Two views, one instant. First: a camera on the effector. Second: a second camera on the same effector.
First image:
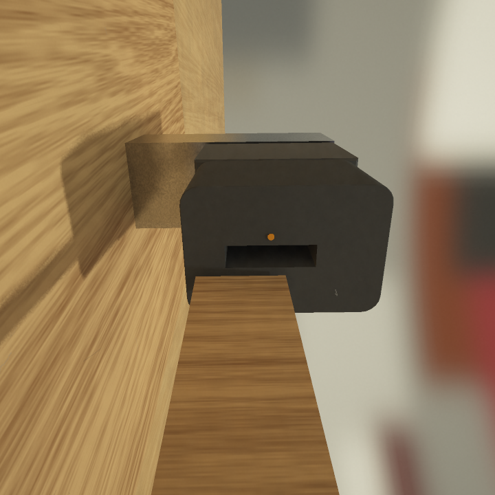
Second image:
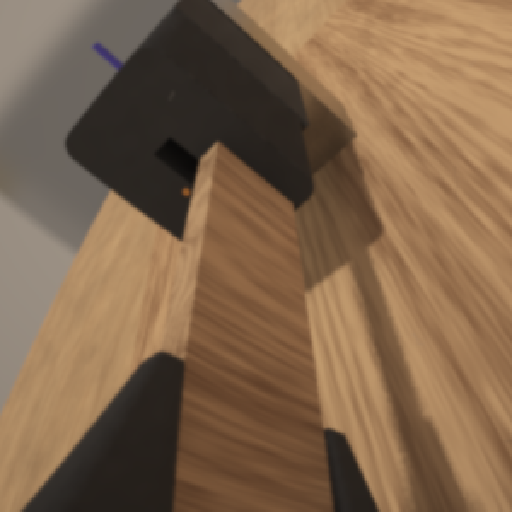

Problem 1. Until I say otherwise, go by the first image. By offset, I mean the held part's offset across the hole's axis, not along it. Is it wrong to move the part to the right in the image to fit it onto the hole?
No
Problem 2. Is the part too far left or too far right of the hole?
left
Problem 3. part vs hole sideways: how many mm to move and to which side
9.7 mm, right
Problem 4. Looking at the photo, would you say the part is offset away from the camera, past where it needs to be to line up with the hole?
Yes
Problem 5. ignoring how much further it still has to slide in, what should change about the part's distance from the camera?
make it closer
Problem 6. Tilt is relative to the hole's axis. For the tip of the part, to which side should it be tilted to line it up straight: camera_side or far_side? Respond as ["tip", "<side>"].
["tip", "far_side"]
